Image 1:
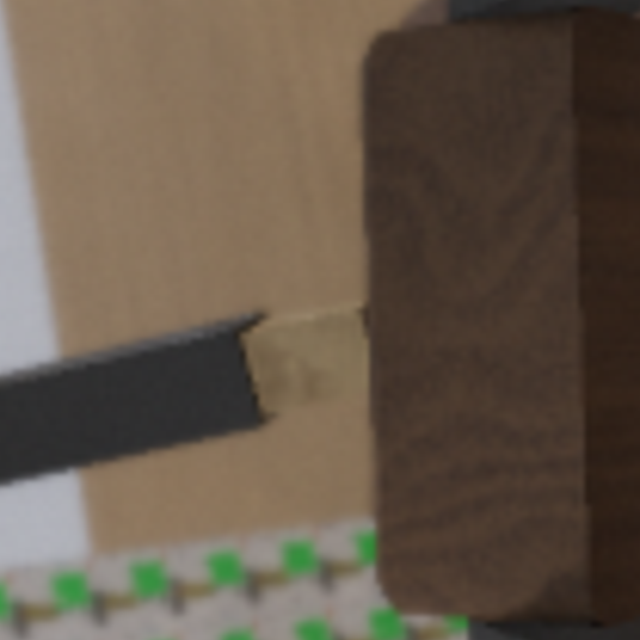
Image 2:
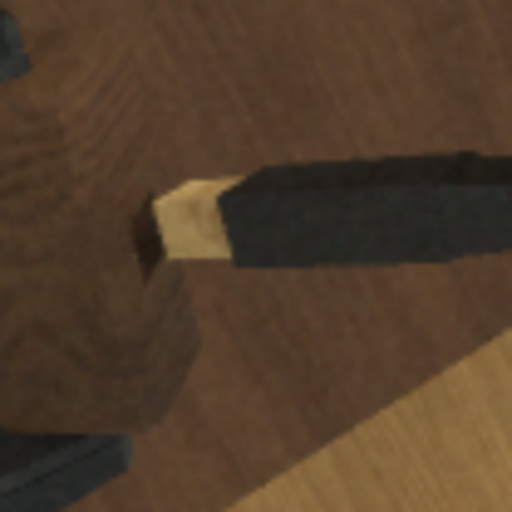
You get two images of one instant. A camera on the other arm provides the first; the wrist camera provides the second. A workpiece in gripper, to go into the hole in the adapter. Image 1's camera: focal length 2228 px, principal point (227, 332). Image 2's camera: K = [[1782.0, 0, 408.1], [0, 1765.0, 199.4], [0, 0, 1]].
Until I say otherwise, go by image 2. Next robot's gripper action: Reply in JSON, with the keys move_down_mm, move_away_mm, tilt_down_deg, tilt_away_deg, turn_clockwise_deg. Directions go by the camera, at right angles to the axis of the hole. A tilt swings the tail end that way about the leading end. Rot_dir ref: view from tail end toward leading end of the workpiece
{"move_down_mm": 1.7, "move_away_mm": 0.7, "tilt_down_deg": 1, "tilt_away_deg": 20, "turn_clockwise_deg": -11}

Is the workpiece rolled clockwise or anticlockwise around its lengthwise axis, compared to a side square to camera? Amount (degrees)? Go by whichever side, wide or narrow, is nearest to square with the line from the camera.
Hard to tell from this view: somewhere between 6° anticlockwise and 44° anticlockwise. I'd look again from closer, or from another side.
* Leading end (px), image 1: (379, 340)
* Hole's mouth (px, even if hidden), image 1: (416, 312)
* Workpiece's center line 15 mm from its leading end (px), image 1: (176, 387)
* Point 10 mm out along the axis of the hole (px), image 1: (291, 316)
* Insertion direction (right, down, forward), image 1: [0.81, -0.03, -0.58]
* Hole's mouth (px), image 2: (149, 238)
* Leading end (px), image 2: (178, 220)
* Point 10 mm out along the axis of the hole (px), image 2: (252, 236)
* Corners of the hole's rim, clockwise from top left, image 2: (152, 191), (166, 249), (145, 286), (130, 227)
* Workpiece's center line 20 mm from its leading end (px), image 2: (357, 211)
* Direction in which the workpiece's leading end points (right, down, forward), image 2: [-0.84, 0.04, 0.54]
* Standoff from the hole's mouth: 3 mm
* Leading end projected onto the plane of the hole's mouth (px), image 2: (146, 220)
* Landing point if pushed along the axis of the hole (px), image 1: (418, 339)
